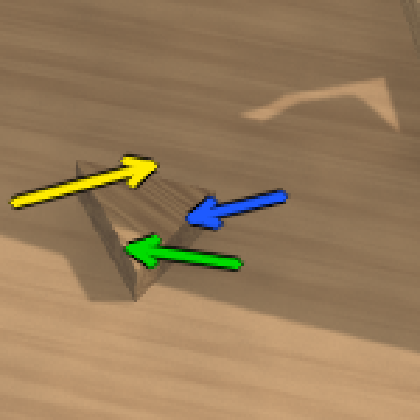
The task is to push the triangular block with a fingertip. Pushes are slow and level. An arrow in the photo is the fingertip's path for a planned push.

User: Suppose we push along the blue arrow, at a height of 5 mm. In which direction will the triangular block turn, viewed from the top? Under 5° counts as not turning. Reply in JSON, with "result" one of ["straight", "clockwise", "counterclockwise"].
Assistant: {"result": "straight"}

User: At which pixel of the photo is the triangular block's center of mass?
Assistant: (141, 222)

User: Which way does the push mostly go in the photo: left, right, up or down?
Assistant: left

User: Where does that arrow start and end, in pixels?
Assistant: From (281, 196) to (192, 218)
